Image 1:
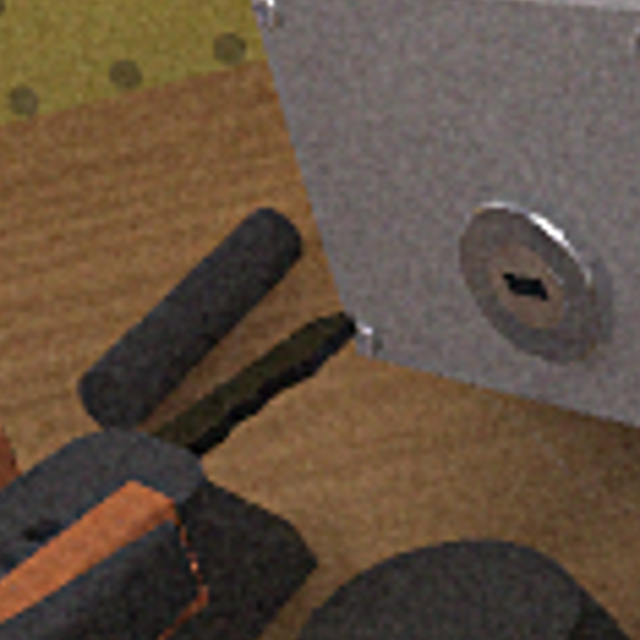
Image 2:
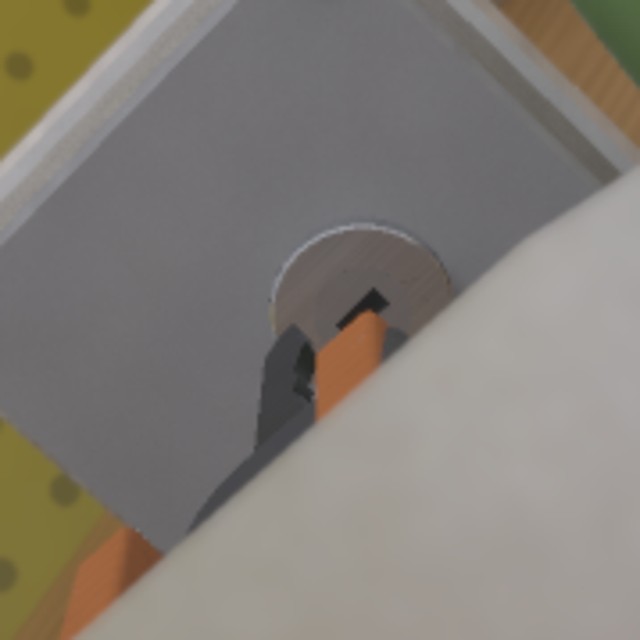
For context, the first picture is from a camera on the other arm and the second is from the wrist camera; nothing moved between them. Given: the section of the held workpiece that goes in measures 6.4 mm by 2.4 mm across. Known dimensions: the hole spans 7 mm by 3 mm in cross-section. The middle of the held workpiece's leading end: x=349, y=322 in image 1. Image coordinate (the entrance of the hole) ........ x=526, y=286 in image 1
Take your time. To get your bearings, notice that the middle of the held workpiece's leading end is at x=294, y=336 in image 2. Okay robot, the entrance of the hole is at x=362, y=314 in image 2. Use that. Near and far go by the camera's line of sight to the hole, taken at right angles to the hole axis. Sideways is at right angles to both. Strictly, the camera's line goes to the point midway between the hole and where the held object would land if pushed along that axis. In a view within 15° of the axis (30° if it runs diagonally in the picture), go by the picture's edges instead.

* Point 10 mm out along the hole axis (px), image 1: x=474, y=326
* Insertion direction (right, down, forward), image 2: [0.01, -0.25, 0.97]
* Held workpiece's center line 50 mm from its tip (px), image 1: x=18, y=564
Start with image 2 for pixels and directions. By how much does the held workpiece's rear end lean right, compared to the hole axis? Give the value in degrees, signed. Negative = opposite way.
-1
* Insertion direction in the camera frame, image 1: [0.54, -0.49, 0.69]
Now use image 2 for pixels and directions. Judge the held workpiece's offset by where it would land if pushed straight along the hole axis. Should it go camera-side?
No.
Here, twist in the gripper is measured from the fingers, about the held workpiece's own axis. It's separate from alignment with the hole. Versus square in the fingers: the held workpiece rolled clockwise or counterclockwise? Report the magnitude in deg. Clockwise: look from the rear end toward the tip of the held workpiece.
0°
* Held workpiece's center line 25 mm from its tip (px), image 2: x=287, y=430
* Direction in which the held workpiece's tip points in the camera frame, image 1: [0.54, -0.48, 0.69]
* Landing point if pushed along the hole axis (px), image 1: x=505, y=208
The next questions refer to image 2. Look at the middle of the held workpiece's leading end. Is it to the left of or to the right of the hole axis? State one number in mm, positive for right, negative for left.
-7.9
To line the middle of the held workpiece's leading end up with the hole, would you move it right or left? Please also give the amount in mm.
Right, 7.9 mm
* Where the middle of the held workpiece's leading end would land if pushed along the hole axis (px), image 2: x=298, y=255
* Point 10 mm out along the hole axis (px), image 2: x=364, y=343
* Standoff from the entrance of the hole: 28.0 mm
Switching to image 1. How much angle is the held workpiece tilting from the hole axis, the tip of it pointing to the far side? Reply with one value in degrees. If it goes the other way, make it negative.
0
